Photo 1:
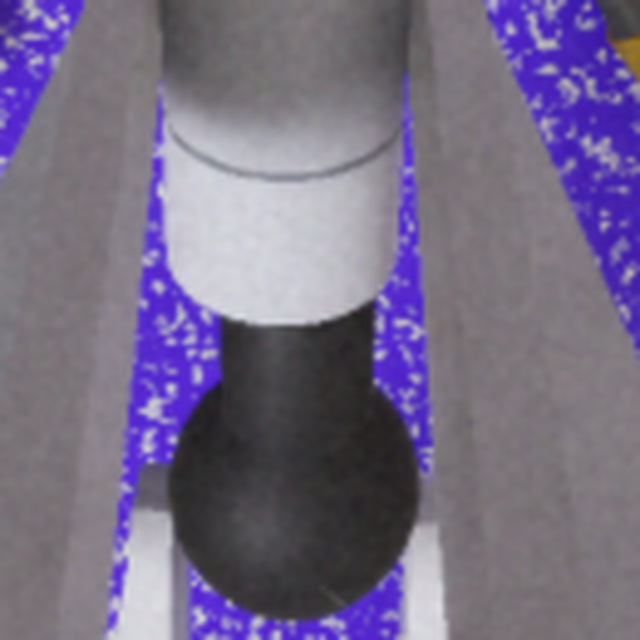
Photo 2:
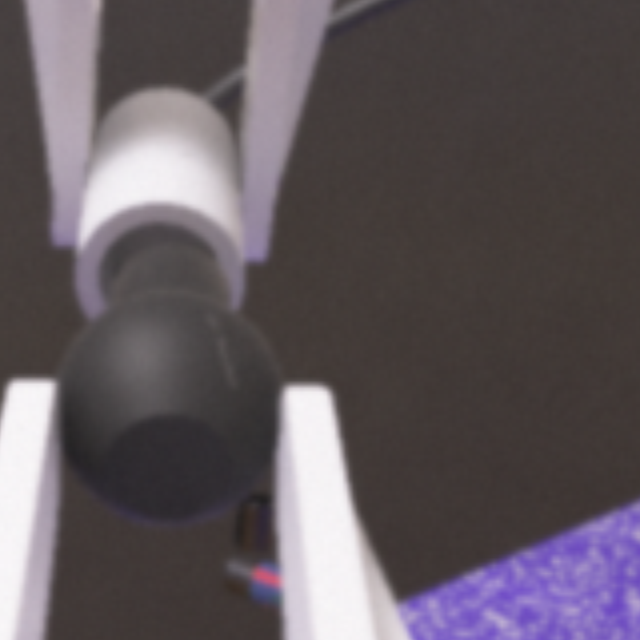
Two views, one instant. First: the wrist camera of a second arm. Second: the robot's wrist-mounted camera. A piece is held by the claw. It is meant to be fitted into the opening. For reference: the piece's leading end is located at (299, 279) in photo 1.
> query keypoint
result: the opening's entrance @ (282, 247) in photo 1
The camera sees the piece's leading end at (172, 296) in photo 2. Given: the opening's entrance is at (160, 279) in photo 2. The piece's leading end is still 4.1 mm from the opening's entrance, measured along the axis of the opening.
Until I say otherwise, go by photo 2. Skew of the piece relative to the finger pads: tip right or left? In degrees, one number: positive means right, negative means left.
0
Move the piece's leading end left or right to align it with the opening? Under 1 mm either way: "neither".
left
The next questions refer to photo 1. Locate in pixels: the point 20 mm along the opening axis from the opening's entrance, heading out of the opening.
(279, 403)
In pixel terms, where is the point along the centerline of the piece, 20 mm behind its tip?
(295, 432)
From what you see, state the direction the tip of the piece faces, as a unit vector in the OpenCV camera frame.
[0.03, -0.85, -0.52]
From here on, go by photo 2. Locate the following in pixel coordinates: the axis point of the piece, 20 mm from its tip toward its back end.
(170, 374)
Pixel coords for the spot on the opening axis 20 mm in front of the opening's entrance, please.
(157, 355)
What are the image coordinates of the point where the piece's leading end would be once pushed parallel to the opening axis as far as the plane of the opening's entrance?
(173, 281)
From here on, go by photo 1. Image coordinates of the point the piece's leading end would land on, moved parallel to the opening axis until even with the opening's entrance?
(299, 246)
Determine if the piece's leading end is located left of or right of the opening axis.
right
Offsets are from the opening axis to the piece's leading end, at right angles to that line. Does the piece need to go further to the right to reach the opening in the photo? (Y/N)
N
